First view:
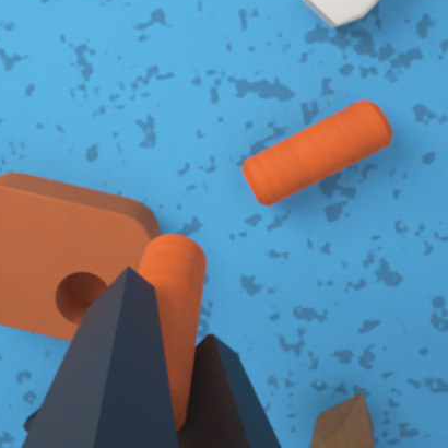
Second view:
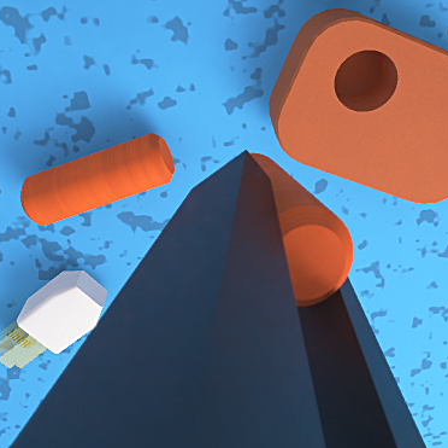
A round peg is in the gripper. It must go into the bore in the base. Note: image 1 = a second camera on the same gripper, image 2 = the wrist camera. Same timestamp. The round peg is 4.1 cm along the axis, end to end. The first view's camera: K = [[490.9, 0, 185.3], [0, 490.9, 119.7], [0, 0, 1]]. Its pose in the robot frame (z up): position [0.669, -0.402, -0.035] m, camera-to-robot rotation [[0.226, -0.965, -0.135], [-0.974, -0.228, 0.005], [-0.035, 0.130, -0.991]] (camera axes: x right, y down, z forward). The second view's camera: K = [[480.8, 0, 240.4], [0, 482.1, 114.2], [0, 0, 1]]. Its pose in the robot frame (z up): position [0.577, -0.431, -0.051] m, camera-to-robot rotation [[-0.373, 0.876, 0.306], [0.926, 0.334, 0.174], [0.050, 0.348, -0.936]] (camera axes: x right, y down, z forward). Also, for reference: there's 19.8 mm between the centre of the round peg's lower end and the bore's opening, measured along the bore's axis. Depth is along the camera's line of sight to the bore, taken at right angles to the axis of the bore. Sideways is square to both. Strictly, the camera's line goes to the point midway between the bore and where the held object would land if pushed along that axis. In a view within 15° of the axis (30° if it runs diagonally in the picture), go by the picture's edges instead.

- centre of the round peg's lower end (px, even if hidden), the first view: [176, 255]
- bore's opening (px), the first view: [83, 298]
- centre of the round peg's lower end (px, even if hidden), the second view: [249, 183]
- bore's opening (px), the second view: [366, 81]
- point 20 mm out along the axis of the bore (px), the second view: [394, 108]
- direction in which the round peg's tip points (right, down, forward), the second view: [-0.18, -0.12, 0.98]
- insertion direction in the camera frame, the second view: [-0.05, -0.35, 0.94]
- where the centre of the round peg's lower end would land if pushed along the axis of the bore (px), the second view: [244, 146]
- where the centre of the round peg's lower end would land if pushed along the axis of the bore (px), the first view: [180, 226]

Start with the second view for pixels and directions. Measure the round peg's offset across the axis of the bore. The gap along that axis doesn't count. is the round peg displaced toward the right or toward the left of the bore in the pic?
toward the left

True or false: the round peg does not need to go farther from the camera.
True

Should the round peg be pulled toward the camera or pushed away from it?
pulled

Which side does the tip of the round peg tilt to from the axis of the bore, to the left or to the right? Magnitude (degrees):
12.7° left

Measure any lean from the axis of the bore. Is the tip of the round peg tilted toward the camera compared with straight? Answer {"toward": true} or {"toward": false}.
{"toward": false}

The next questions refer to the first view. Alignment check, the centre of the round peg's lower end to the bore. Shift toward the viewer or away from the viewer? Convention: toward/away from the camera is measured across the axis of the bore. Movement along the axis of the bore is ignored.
away

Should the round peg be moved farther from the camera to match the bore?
Yes
